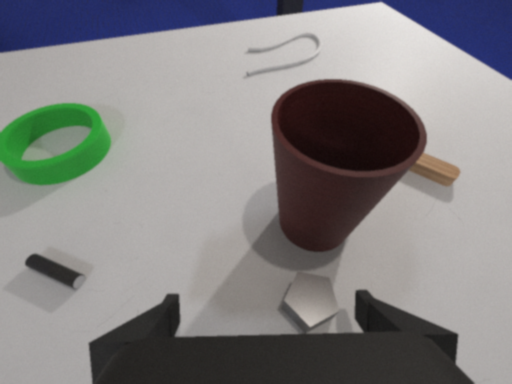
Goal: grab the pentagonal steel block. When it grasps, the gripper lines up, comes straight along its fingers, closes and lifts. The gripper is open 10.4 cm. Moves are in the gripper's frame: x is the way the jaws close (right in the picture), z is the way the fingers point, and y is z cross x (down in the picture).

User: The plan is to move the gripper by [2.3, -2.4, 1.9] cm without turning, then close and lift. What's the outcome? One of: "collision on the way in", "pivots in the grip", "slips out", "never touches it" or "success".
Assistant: never touches it
